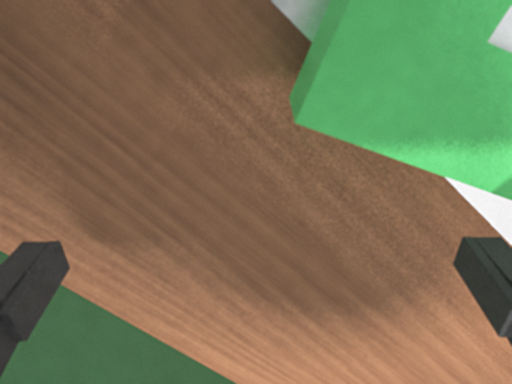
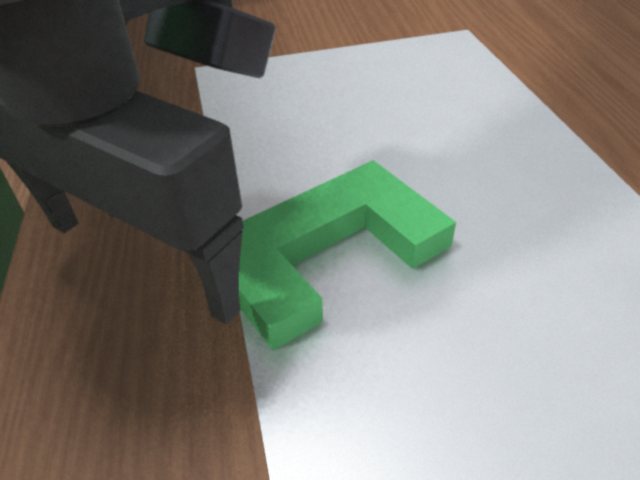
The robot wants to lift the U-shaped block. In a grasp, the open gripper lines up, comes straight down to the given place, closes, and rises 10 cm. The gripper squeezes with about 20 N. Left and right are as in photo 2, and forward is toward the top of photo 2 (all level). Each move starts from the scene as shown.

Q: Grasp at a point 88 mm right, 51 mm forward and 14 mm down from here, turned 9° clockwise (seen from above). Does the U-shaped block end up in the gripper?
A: No.

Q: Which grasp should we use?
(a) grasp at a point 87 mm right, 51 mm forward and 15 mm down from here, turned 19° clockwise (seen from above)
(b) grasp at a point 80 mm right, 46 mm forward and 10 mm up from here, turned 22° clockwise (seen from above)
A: (a)

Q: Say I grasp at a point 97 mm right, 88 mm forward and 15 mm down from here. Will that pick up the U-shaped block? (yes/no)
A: no

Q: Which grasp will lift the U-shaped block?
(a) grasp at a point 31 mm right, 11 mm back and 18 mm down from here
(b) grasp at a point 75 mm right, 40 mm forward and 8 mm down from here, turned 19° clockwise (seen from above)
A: (b)

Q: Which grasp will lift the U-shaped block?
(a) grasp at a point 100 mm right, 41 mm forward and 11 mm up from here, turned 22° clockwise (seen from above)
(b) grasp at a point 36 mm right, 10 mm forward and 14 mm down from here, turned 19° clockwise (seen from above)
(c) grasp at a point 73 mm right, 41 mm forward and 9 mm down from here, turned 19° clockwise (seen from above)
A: (c)

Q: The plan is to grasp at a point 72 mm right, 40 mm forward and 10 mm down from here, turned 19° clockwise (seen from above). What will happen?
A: It's held firmly, and lifts cleanly.

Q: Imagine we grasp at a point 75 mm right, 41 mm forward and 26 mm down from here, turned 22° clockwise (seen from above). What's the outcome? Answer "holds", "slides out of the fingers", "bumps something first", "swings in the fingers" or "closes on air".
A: bumps something first
